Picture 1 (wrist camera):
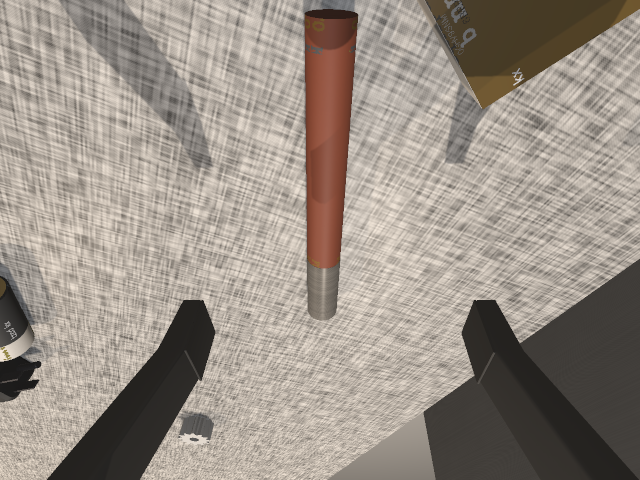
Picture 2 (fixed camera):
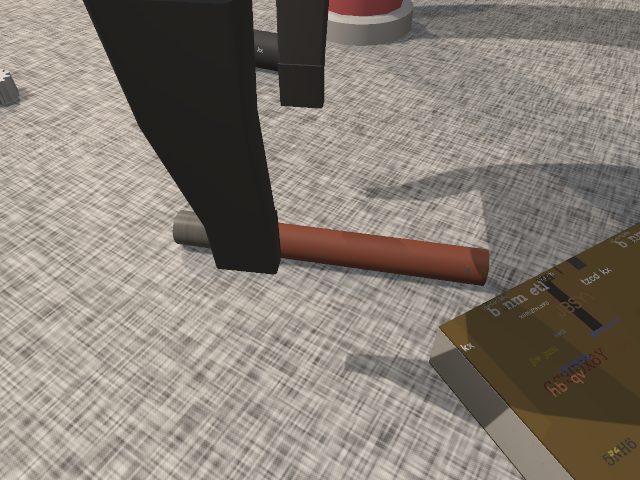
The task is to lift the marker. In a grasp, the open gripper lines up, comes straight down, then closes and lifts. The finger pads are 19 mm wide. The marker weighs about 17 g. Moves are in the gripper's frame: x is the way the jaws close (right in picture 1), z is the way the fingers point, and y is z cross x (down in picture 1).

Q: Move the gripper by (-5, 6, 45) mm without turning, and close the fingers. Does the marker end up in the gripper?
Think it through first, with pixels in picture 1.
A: Open fingertips: (226, 246) and (425, 244)
Their height above the table: 8 mm
Way in: clear.
The fingers overlap it by 8 mm from their tips.
Width at the pads: 16 mm
Once gripped, the pads press on it about 5° from head-on.
Weight: about 17 g
Center of mass: (325, 206), 24 mm horizontally from the middle of where it's gripped
The pads can hold that.
Answer: Yes.

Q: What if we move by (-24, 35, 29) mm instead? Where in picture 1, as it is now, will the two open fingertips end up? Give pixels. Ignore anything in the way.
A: (195, 312) and (383, 312)
